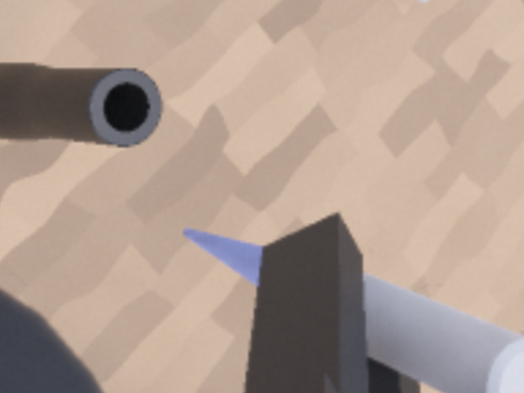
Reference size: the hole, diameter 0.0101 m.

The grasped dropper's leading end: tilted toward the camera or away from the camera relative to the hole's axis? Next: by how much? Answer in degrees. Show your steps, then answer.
If it were straight, the grasped dropper would be seen about 27° from end-on
It's seen about 27° from end-on
Its back end leans 27 - 27 = 0°
So: 0°
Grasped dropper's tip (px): (186, 232)
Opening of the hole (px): (126, 107)
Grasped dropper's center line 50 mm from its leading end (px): (331, 297)
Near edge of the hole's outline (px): (103, 103)
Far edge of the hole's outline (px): (149, 111)
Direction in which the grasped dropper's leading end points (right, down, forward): [-0.54, 0.00, 0.84]
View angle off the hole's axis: 23°
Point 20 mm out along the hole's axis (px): (168, 109)
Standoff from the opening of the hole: 30.4 mm
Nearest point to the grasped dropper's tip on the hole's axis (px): (192, 111)
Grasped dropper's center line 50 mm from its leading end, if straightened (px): (337, 269)
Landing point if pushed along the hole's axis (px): (120, 215)
